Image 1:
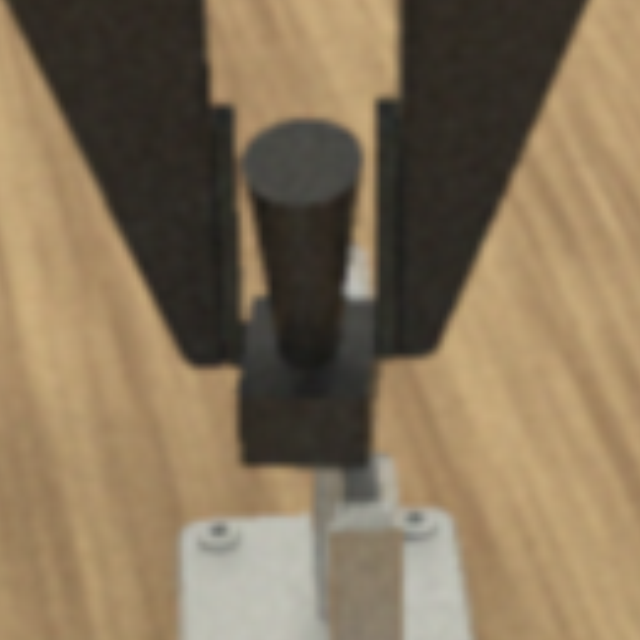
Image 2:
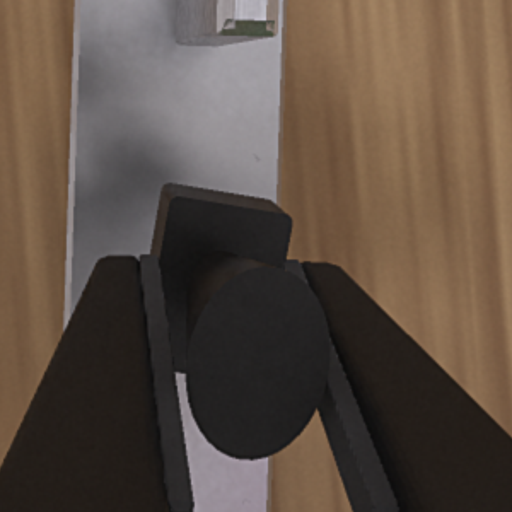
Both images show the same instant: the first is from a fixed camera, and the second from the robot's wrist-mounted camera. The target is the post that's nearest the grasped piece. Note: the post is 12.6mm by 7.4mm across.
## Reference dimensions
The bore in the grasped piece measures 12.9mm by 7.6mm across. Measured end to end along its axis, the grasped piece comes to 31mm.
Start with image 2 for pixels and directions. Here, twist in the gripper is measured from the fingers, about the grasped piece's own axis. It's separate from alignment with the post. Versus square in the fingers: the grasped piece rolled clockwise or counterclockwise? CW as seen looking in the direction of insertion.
Clockwise
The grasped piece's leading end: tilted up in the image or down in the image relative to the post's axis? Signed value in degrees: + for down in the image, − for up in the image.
-3
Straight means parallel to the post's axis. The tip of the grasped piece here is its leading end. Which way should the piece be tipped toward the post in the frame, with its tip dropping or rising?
dropping
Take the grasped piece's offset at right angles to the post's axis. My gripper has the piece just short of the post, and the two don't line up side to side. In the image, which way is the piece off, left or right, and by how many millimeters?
Left, 4.2 mm
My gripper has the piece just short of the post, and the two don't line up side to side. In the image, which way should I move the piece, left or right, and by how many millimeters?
Right, 4.2 mm
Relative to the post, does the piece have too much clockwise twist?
Yes.
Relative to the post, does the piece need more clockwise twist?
No.
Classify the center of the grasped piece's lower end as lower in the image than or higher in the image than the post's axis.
Higher
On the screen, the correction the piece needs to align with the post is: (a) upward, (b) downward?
(b) downward
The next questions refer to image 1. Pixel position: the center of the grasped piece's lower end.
[311, 417]
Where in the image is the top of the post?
[361, 479]
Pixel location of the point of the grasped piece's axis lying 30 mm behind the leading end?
[302, 169]
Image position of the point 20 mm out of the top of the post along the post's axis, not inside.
[356, 309]
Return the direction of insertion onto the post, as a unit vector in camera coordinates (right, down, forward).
[-0.03, 0.84, 0.54]
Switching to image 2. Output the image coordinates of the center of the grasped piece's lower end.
[205, 269]
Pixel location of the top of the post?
[239, 358]
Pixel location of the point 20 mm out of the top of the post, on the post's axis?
[276, 418]
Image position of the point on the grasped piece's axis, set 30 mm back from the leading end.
[255, 359]
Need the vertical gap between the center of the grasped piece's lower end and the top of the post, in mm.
1.1 mm
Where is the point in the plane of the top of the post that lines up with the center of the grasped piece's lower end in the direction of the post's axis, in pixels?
[203, 267]
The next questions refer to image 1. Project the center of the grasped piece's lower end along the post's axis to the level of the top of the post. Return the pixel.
[311, 426]
